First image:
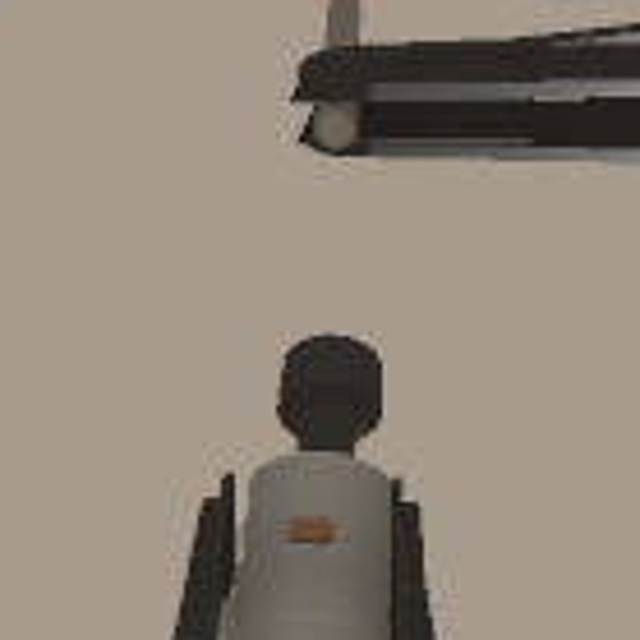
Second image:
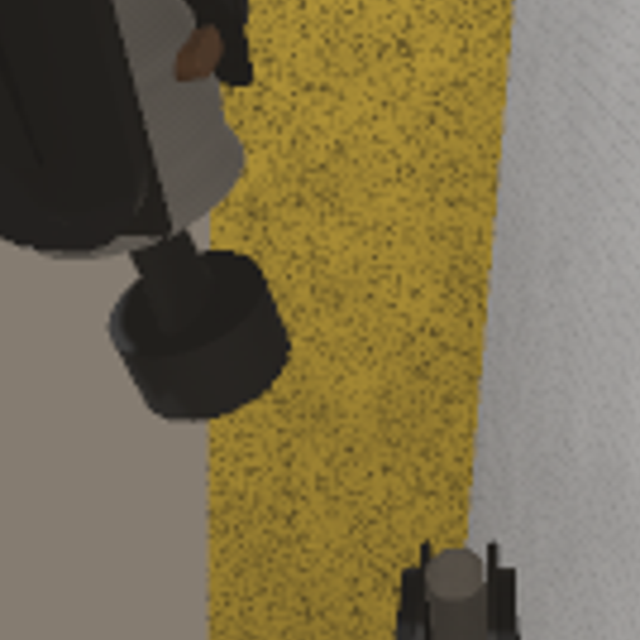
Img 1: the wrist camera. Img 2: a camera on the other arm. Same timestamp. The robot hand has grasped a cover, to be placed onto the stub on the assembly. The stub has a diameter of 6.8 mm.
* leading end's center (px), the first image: (333,366)
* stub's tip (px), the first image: (335,134)
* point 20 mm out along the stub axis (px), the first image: (330,200)
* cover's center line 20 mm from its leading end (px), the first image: (322,487)
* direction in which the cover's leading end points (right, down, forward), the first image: [0.03, -0.63, 0.78]
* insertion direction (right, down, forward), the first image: [-0.01, -0.49, 0.87]
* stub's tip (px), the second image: (455,566)
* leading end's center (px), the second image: (217,367)
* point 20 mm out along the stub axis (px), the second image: (447,452)
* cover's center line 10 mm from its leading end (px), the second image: (180,287)
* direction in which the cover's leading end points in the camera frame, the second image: [0.18, 0.78, 0.60]
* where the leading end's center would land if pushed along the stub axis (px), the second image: (265,555)
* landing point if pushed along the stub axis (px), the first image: (339,246)

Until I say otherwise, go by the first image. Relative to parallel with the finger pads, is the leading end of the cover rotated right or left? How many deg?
1.6 degrees right

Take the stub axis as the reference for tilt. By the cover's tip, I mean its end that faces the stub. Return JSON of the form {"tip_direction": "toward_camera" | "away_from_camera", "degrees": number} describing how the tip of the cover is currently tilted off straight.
{"tip_direction": "toward_camera", "degrees": 10.0}

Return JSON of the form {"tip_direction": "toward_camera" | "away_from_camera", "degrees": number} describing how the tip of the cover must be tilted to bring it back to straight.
{"tip_direction": "away_from_camera", "degrees": 10.0}

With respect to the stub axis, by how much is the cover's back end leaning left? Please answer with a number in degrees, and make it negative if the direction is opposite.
1.2

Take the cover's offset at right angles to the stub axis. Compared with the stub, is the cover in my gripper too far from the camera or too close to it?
It's too far from the camera.

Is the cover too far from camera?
Yes

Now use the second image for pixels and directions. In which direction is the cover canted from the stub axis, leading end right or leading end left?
right

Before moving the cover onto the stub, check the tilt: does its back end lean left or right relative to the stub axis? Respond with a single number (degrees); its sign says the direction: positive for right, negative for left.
-8.8
